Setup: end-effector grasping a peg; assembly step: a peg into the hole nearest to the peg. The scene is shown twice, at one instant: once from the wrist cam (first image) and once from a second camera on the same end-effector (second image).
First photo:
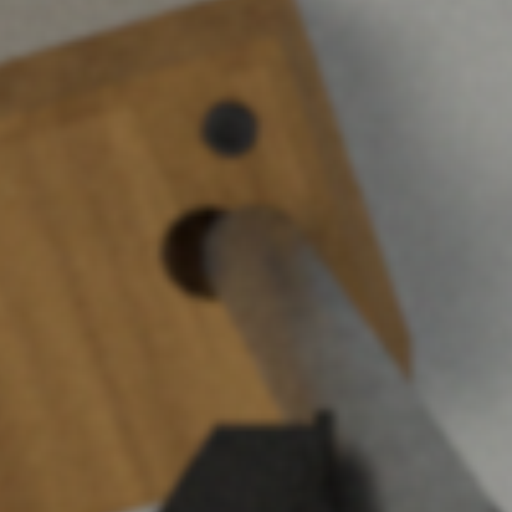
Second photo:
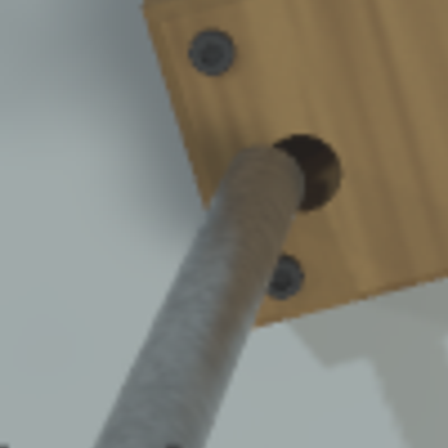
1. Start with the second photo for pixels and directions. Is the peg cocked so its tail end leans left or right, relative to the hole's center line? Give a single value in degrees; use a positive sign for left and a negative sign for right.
13
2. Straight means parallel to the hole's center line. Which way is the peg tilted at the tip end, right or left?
Right
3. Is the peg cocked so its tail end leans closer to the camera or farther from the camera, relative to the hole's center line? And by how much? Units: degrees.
farther, 7°
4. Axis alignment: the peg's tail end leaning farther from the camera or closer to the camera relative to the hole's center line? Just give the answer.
farther
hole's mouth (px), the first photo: (210,253)
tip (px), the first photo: (254,253)
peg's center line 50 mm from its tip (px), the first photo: (384,466)
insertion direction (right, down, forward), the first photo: [-0.04, -0.22, 0.98]
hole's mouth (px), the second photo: (300,173)
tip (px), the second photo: (265,181)
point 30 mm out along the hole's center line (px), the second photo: (314,294)
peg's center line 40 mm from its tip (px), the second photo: (163,415)
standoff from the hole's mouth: 1 mm
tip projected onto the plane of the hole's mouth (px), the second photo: (265,177)
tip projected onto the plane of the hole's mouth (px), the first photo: (254,247)
